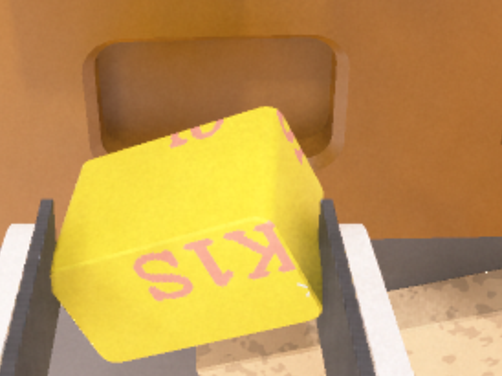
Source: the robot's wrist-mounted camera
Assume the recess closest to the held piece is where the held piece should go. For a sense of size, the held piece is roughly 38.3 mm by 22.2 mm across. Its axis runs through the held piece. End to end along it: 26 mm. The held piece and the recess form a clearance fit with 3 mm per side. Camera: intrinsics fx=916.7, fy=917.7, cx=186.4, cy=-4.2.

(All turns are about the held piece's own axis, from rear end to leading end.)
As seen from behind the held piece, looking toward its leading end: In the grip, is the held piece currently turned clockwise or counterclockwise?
counterclockwise
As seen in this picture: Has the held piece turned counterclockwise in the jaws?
yes
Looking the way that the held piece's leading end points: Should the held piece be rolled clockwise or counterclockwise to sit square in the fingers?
clockwise
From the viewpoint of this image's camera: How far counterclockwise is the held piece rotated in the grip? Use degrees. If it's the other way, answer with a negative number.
27
